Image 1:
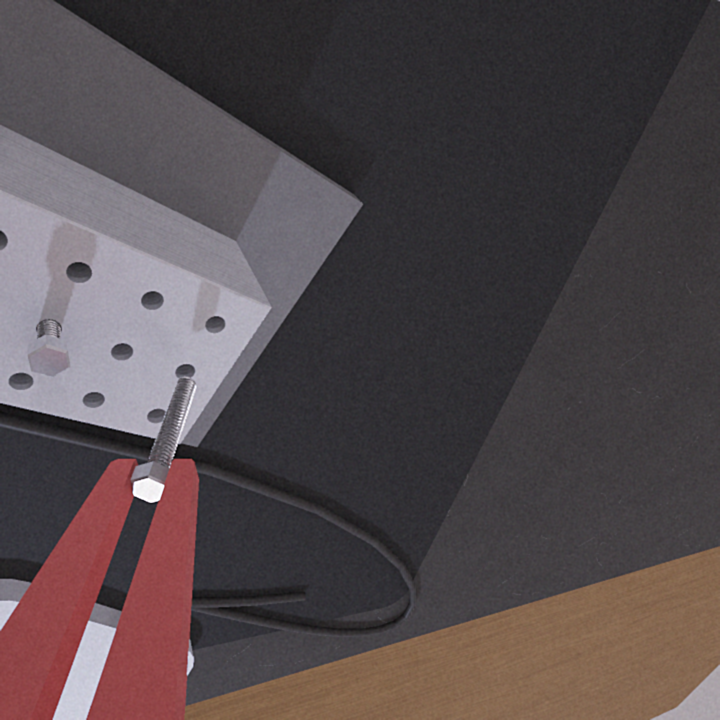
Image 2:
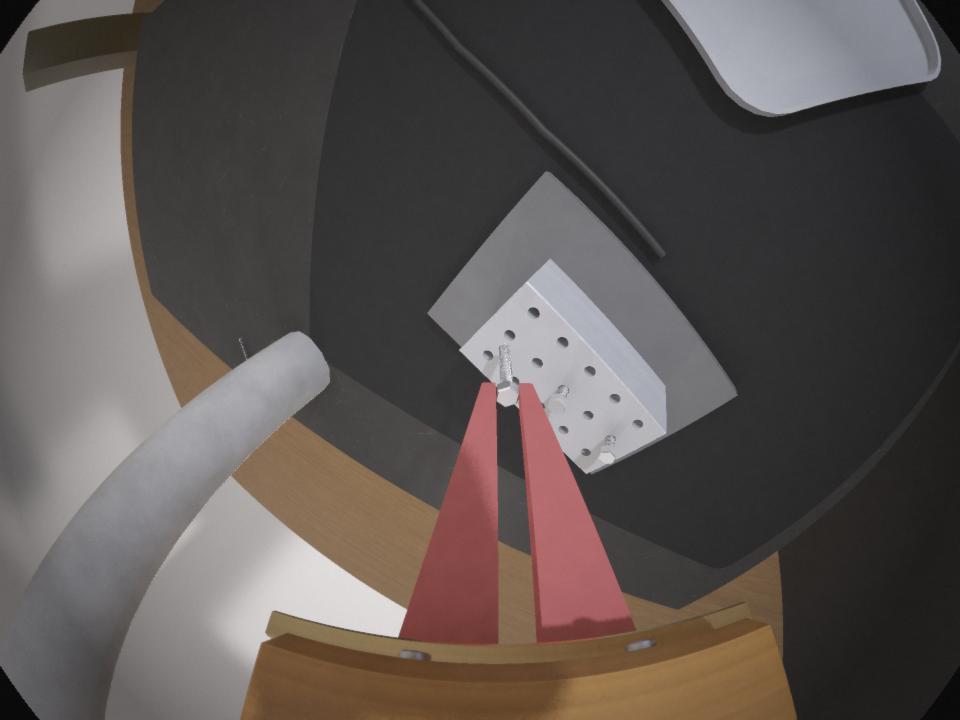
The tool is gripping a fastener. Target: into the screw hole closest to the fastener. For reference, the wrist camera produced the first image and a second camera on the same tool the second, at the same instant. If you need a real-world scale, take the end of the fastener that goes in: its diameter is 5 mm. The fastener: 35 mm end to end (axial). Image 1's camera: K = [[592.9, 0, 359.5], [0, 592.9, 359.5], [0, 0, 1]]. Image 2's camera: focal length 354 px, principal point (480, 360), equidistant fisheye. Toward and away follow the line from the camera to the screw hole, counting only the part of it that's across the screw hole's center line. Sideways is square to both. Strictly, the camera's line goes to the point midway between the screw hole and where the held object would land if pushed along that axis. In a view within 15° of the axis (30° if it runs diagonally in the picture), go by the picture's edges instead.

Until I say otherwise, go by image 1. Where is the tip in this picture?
(186, 383)
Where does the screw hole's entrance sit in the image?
(185, 371)
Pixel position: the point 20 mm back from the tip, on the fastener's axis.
(167, 440)
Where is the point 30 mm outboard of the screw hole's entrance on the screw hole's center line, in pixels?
(207, 447)
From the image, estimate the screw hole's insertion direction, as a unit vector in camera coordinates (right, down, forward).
[-0.38, -0.58, 0.72]
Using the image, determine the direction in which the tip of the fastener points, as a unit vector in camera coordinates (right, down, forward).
[0.00, -0.63, 0.78]
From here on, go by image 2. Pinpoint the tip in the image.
(504, 348)
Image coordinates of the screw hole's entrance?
(509, 335)
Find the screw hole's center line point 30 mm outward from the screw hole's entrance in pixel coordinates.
(482, 369)
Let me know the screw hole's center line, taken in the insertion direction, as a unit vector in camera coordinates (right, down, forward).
[0.41, -0.48, 0.78]
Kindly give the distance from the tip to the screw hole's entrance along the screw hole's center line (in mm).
8
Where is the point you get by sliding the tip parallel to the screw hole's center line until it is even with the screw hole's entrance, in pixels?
(510, 340)
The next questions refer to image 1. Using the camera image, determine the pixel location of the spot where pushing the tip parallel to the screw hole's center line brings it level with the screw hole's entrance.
(181, 365)
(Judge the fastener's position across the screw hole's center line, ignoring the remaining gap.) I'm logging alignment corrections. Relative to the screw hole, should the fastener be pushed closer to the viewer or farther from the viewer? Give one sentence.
It should be pushed farther from the viewer.
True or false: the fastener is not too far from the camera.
True
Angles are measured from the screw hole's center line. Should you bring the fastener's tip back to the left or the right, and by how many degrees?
The left, 23°
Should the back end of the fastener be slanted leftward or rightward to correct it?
It should be slanted rightward.
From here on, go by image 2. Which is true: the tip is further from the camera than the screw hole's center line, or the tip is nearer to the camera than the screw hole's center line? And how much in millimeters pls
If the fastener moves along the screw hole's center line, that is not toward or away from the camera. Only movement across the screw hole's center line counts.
2 mm further
